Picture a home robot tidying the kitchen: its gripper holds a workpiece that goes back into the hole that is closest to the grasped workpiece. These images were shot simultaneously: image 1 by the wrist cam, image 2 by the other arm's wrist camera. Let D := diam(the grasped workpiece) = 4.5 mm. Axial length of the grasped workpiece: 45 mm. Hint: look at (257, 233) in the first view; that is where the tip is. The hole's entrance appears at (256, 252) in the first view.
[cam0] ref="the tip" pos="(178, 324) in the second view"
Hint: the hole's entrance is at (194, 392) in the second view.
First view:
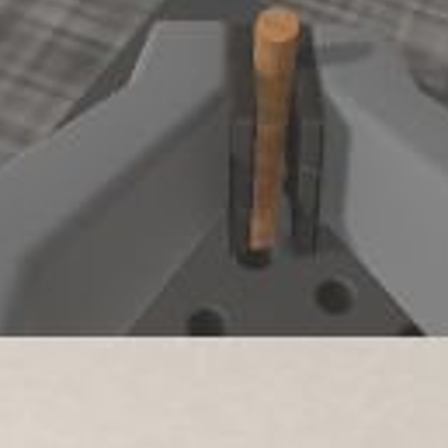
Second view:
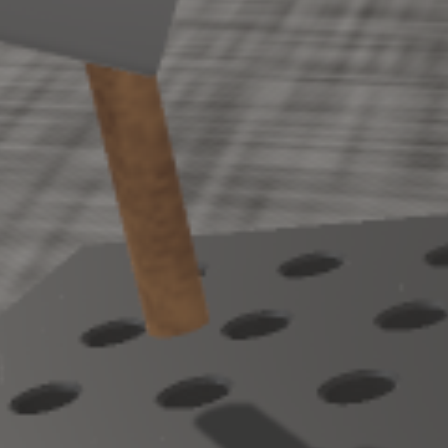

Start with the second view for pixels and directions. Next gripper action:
It's lined up and straight, so guide it straight in.
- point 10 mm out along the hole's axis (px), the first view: (259, 215)
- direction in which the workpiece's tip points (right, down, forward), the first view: [-0.11, 0.60, 0.79]
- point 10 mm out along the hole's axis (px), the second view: (164, 262)
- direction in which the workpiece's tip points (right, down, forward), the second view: [0.25, 0.89, 0.39]
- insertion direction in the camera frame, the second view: [0.25, 0.89, 0.39]
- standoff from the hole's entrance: 5.3 mm
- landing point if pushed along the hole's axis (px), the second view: (193, 391)
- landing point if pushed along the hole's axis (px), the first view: (255, 252)
